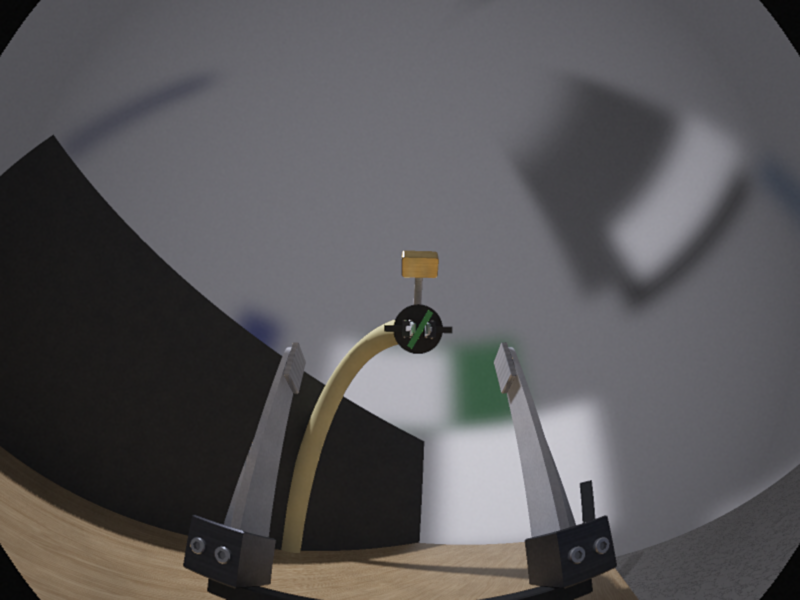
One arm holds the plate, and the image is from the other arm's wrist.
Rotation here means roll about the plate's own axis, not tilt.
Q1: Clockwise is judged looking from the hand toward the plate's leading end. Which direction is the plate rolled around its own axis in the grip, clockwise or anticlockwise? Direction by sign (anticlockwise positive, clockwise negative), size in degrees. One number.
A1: 29
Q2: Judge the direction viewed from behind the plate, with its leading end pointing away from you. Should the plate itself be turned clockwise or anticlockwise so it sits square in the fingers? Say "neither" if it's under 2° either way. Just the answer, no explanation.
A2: clockwise
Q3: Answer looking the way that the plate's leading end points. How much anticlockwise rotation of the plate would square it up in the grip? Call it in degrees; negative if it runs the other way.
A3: -29
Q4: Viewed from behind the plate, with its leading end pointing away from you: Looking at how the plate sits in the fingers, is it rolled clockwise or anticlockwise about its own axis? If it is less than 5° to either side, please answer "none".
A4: anticlockwise
